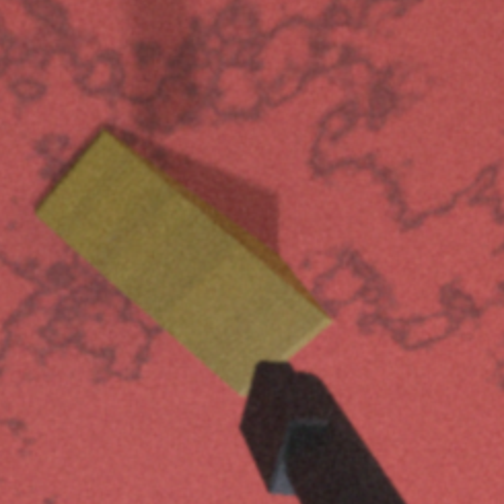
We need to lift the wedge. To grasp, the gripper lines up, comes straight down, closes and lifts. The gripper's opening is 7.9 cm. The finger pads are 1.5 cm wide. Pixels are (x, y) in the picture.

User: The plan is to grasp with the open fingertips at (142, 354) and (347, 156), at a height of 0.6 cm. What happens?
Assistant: It's held firmly, and lifts cleanly.
